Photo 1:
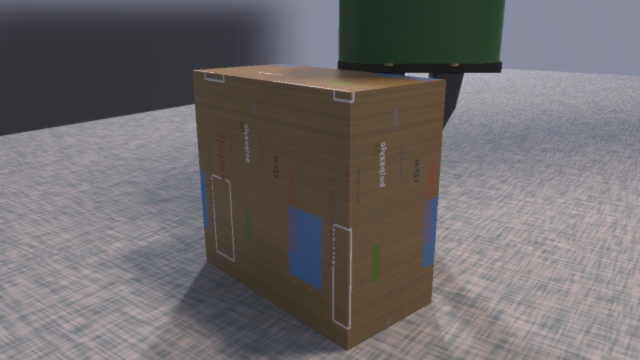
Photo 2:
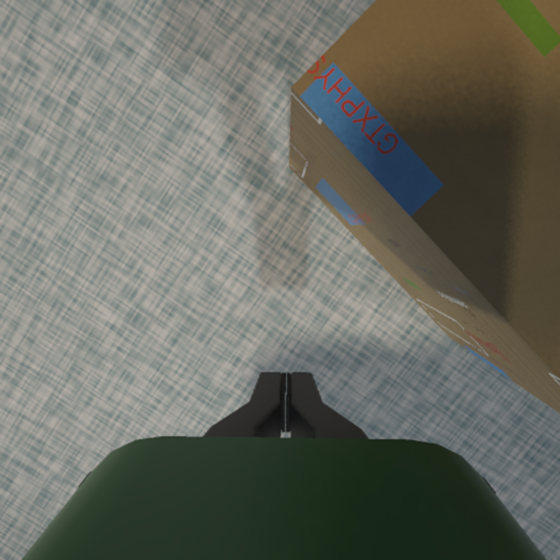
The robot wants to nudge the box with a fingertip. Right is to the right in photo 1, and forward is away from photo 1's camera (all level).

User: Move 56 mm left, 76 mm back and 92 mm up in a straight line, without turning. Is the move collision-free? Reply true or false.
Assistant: false
